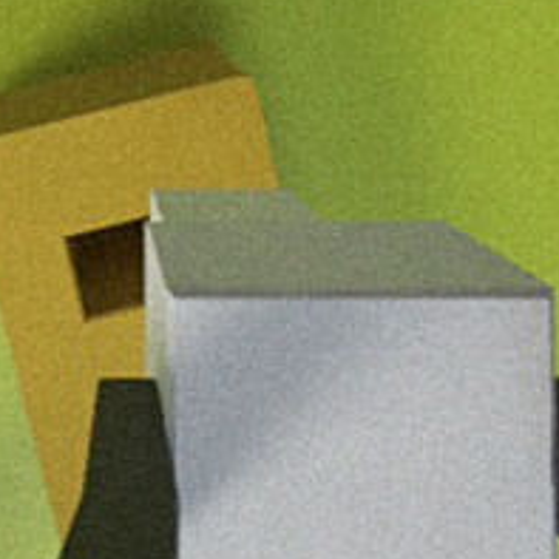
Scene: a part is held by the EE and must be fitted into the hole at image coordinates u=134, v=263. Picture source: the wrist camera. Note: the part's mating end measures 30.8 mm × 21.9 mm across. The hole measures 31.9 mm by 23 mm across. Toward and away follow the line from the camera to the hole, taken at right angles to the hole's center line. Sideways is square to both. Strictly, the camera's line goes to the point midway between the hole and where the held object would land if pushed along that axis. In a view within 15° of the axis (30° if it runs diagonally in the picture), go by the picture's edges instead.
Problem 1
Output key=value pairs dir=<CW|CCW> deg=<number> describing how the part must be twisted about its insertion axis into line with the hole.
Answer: dir=CCW deg=14
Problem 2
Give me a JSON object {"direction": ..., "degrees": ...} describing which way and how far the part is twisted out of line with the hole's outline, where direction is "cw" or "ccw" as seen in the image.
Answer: {"direction": "cw", "degrees": 14}
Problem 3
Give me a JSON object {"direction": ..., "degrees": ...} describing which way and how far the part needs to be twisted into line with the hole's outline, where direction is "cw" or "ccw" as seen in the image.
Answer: {"direction": "ccw", "degrees": 14}
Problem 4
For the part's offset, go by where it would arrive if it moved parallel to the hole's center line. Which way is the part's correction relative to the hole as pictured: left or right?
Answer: Left
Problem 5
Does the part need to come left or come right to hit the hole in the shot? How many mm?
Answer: Left, 21 mm
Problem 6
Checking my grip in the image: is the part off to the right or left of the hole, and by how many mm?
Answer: Right, 21 mm
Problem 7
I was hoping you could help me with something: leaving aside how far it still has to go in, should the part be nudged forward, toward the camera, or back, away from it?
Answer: back
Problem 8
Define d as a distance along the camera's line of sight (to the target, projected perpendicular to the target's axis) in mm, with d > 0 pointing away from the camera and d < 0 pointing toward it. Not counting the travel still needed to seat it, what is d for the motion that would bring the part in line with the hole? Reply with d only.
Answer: 15
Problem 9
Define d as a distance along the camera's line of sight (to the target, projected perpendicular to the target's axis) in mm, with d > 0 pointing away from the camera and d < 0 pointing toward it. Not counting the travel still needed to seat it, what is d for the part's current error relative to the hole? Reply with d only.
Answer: -15
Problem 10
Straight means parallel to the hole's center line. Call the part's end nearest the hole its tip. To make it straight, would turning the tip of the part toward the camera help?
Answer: Yes
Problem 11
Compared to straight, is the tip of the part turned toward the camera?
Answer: No
